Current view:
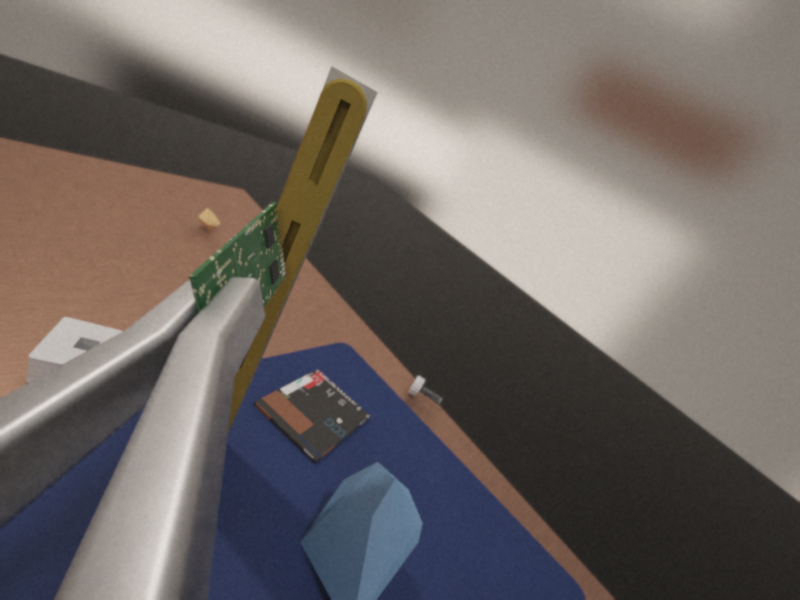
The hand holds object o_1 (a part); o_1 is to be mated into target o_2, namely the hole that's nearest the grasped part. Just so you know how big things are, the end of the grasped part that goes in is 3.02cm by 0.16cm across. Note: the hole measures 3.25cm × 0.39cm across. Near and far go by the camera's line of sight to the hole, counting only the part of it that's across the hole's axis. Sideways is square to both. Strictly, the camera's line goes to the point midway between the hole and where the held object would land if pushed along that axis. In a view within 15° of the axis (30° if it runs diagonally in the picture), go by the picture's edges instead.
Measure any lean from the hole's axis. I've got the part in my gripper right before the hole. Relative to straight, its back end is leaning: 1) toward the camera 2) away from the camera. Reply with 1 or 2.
2
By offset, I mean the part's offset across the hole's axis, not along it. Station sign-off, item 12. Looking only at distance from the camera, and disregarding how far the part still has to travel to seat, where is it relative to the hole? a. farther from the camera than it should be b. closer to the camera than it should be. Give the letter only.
b
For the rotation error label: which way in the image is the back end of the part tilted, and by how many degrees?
Left, 4°
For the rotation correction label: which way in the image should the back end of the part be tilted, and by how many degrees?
Right, 4°
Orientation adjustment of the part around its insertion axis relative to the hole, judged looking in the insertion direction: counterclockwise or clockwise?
clockwise
